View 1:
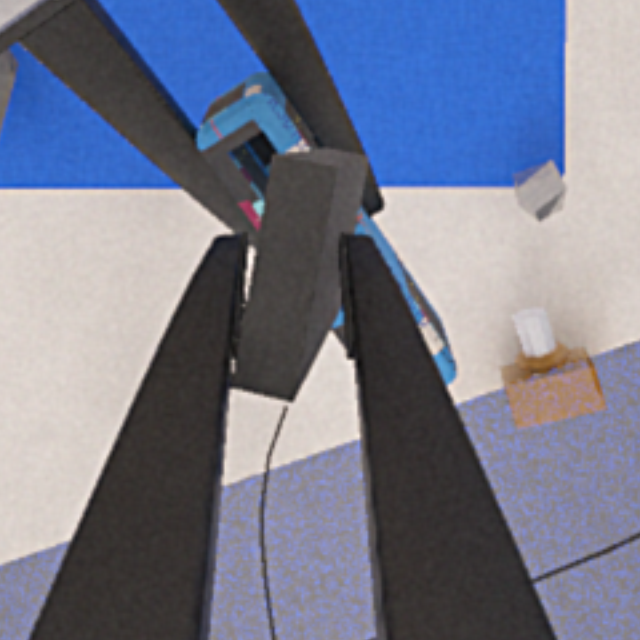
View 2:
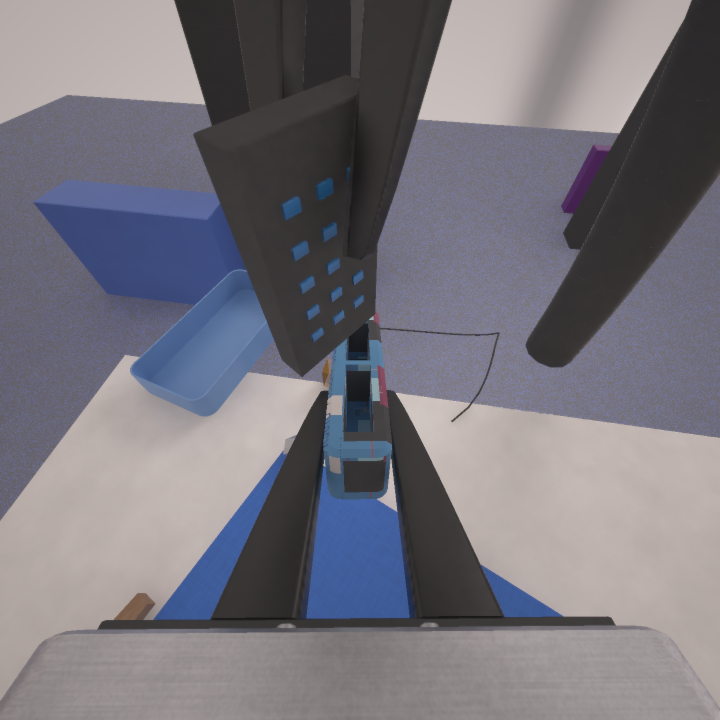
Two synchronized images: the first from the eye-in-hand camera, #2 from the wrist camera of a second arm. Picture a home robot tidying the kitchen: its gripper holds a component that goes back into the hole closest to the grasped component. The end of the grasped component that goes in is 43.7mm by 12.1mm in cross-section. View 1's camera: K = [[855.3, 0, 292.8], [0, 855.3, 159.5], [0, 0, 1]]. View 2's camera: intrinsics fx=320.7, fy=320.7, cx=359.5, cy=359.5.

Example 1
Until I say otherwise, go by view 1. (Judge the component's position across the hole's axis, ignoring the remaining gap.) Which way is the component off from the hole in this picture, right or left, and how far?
Right, 13.0 mm
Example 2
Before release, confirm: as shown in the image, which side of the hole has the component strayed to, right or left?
Right
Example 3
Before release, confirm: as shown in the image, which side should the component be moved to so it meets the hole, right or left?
Left
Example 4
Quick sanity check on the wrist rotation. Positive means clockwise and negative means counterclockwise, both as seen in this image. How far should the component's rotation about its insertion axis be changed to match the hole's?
-43°
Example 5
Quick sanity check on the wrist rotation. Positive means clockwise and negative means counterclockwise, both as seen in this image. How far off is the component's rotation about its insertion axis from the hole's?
43°
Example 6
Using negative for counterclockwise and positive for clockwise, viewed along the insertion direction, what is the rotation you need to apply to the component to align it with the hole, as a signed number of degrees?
-43°
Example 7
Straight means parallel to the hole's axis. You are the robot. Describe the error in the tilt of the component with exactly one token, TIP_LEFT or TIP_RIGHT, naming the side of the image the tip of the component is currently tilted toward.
TIP_RIGHT
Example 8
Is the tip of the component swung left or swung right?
It's swung right.
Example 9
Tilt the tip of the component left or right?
Left
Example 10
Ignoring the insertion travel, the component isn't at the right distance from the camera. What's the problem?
It's too close to the camera.
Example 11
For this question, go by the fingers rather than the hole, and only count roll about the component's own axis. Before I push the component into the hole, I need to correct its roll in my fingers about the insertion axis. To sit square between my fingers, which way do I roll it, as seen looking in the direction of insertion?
Counterclockwise
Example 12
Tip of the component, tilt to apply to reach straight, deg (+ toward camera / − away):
17°
